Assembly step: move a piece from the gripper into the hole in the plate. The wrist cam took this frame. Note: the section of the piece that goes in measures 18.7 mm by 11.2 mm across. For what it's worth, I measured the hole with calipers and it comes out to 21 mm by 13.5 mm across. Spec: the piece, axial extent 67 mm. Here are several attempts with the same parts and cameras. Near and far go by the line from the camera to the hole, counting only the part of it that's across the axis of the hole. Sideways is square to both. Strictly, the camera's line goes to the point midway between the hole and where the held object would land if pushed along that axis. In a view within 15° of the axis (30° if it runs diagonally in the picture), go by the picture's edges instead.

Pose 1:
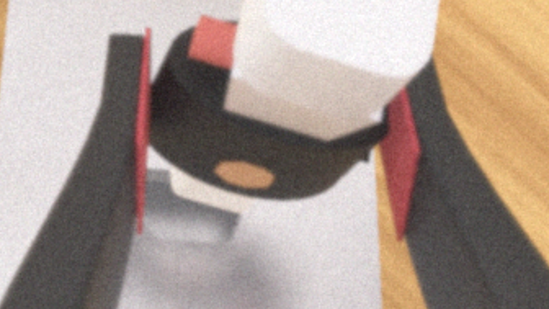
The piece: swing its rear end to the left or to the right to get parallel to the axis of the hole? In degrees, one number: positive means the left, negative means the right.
+5

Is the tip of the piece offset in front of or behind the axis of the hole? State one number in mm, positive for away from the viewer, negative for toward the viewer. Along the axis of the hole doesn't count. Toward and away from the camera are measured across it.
+1.2

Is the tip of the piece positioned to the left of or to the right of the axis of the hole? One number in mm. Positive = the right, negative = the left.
+1.3
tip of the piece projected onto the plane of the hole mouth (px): (201, 203)
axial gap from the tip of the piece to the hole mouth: 14.6 mm

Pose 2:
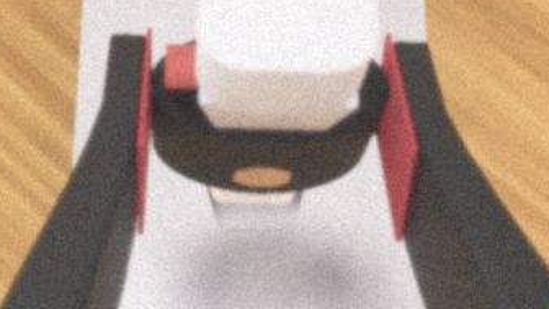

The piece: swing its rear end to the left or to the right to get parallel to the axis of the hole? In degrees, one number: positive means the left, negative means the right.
+5

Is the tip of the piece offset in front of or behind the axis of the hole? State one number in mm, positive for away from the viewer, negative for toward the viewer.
-4.4
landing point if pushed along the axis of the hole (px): (256, 215)
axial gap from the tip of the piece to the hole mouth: 27.8 mm

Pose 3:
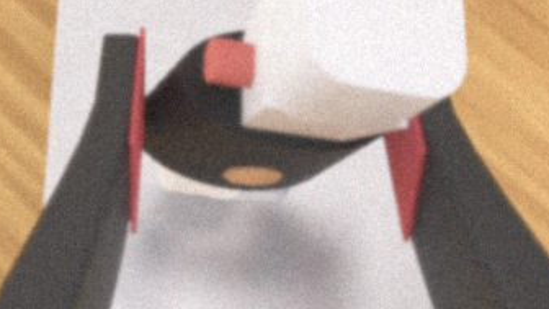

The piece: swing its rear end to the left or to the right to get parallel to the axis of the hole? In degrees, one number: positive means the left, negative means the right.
+19

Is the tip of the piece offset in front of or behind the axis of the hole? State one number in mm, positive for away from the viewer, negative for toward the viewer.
-5.7

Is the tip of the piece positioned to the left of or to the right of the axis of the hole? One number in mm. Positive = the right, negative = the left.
-8.5
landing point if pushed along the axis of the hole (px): (196, 187)
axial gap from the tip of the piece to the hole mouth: 14.2 mm

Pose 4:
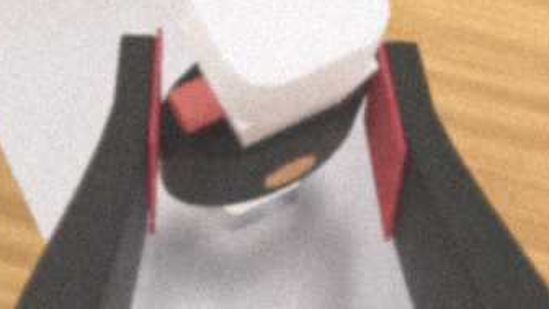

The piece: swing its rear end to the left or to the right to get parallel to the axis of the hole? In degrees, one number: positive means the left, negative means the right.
0

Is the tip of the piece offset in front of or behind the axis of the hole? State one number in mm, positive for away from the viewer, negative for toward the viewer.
-0.3

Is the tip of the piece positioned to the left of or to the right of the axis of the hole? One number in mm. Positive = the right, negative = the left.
+0.1
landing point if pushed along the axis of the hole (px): (250, 185)
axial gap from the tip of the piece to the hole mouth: 6.6 mm

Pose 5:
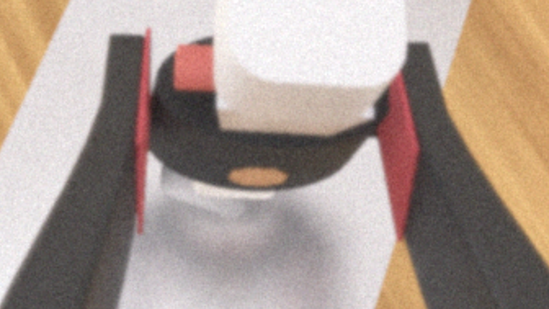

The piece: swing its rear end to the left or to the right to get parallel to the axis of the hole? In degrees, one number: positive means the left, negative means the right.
+5

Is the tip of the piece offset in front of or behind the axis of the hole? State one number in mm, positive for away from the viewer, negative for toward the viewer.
-0.8

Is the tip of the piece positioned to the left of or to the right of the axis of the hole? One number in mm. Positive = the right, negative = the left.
+3.9
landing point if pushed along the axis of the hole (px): (231, 181)
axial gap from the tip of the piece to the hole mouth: 7.6 mm

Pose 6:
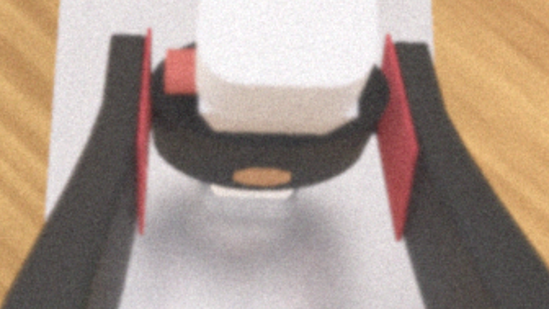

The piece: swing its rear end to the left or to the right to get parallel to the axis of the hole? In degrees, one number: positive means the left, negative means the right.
0

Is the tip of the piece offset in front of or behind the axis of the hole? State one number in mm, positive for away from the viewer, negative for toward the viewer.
-0.4

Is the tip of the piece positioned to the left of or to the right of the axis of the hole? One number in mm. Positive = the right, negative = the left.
-0.2
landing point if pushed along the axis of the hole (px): (248, 183)
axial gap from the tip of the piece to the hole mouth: 10.6 mm

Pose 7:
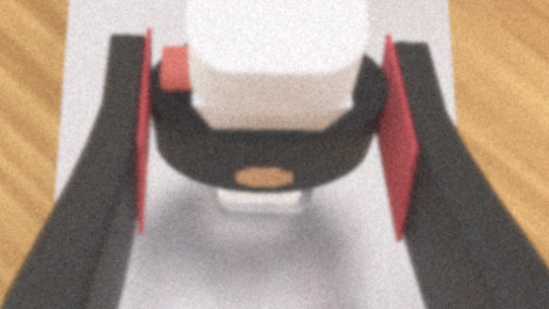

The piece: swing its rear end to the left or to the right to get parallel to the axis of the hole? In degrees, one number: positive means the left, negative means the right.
-2

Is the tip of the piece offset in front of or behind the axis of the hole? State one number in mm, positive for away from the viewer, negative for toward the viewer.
-1.5

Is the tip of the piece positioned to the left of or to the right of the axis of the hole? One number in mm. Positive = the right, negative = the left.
-1.1
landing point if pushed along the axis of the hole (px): (256, 182)
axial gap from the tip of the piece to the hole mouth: 5.3 mm
